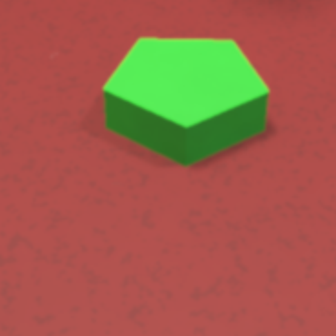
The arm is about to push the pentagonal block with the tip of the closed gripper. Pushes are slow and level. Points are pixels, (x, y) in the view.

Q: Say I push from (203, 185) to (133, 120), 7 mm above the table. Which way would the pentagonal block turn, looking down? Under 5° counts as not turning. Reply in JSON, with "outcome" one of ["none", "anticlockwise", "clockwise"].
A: {"outcome": "clockwise"}
